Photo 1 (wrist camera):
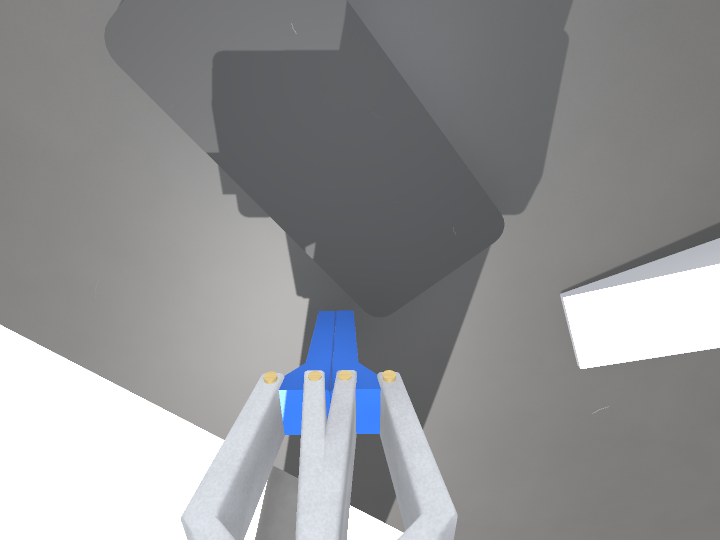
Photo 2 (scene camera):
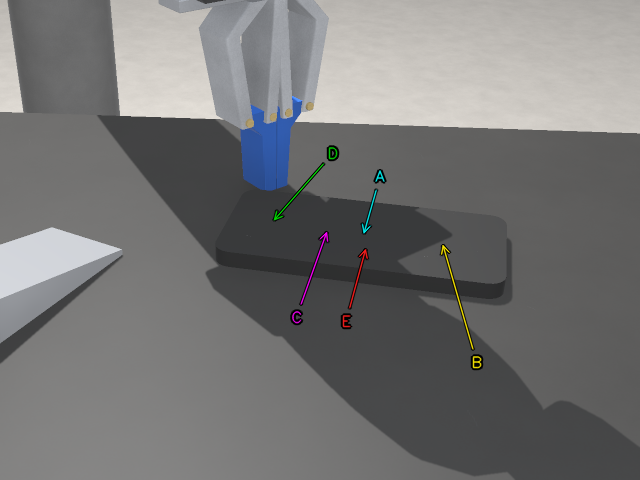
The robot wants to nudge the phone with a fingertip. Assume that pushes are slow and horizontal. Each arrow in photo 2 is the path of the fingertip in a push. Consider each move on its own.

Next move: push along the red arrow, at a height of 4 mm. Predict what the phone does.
It slides along with almost no turn.

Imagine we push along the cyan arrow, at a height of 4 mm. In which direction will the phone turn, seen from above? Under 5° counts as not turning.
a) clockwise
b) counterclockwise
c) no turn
c

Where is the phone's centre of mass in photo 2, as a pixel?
[364, 240]
